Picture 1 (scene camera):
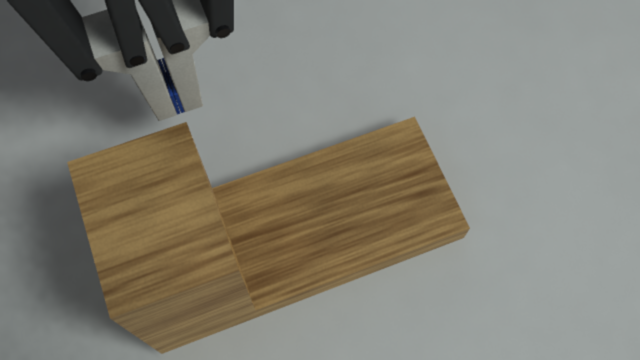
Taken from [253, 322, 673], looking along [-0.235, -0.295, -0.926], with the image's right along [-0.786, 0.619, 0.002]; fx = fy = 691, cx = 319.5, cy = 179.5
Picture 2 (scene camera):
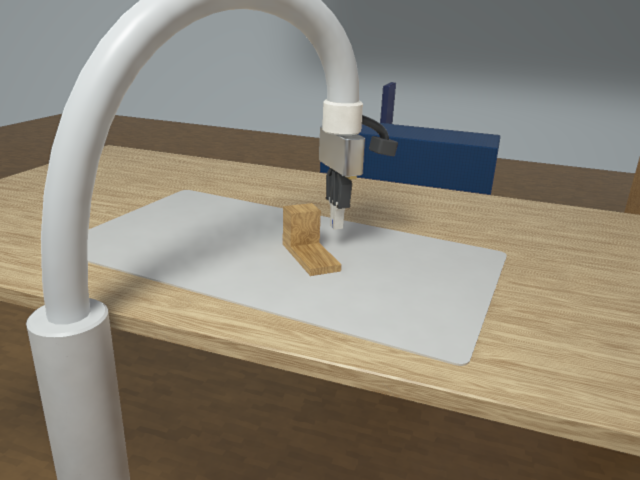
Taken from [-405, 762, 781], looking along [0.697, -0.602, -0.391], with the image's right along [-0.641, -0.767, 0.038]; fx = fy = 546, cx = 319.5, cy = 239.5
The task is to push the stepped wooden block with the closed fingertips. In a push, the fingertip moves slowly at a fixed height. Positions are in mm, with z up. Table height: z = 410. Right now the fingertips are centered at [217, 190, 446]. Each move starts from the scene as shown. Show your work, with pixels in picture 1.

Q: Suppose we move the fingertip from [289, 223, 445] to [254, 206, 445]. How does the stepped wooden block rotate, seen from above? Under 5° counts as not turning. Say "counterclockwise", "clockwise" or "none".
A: Center of mass: [225, 236]
Path: [51, 281] to [115, 184]
Looking along the push, its line passes 42 mm left of the center of mass.
Pushing on the left turns it clockwise.
Answer: clockwise

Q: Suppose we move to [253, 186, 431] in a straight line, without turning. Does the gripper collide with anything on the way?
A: Path of the gripper's tip: [174, 95] to [99, 160]
Height above the table: 36 mm to 21 mm
Nothing is in the way.
Answer: No

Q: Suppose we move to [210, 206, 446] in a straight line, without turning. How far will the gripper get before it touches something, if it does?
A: Path of the gripper's tip: [174, 95] to [216, 115]
Height above the table: 36 mm to 36 mm
Nothing is in the way.
Answer: All the way

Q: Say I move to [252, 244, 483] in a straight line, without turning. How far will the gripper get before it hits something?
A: Path of the gripper's tip: [174, 95] to [153, 229]
Height above the table: 36 mm to 73 mm
After 27 mm, a finger hits the stepped wooden block at [171, 128].
Answer: About 27 mm

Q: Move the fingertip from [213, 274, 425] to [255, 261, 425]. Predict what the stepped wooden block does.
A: Center of mass: [225, 236]
Path: [322, 276] to [209, 319]
Looking along the push, its line passes 23 mm left of the center of mass.
Pushing on the left turns it clockwise.
Answer: It slides, and turns clockwise by about 35° (seen from above).
